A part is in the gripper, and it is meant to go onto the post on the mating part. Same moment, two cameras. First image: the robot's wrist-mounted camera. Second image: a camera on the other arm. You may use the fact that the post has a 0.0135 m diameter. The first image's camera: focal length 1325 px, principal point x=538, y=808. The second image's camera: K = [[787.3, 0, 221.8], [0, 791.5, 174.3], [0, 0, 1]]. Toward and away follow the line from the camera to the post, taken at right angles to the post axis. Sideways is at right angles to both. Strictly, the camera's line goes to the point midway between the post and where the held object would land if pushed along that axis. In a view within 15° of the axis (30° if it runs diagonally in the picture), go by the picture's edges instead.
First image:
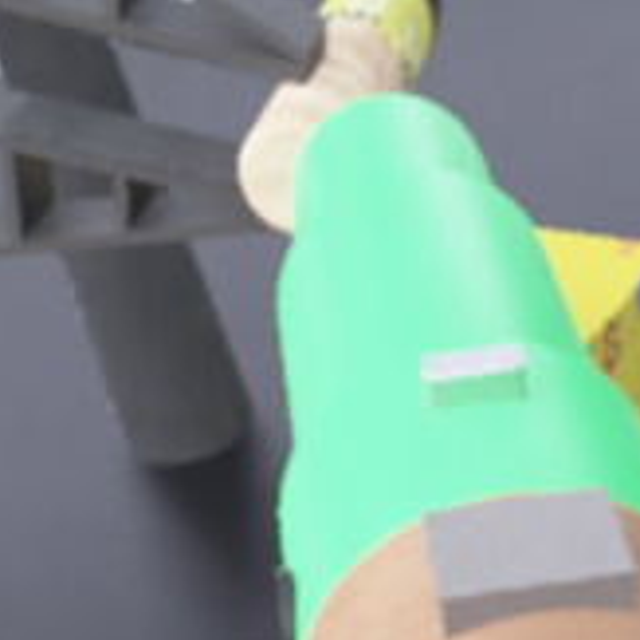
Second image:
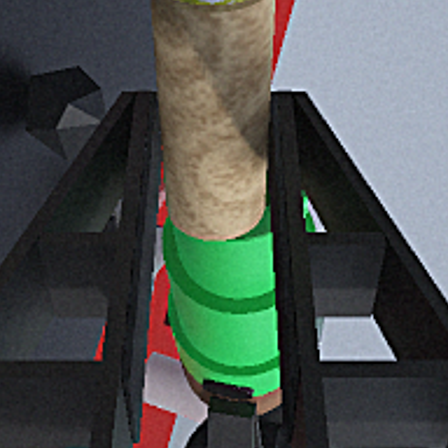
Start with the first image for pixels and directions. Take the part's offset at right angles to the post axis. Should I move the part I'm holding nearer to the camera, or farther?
I should move it farther.
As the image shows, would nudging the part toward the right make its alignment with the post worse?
Yes
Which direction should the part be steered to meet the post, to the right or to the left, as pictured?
It should be steered to the left.
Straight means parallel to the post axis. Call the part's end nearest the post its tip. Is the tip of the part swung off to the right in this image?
No.
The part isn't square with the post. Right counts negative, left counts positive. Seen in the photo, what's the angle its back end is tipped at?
-15°
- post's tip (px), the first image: x=295, y=183
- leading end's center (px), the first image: x=390, y=198
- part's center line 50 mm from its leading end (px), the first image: x=456, y=449
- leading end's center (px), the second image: x=237, y=172
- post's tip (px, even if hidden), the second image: x=215, y=207
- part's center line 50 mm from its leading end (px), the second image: x=240, y=287
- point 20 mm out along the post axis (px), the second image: x=216, y=295
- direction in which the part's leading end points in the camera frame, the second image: [-0.03, -0.47, -0.88]
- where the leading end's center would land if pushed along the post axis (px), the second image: x=237, y=147
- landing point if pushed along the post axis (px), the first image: x=398, y=179
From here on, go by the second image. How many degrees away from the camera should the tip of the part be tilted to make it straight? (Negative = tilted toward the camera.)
17°
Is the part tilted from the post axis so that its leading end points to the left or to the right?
left
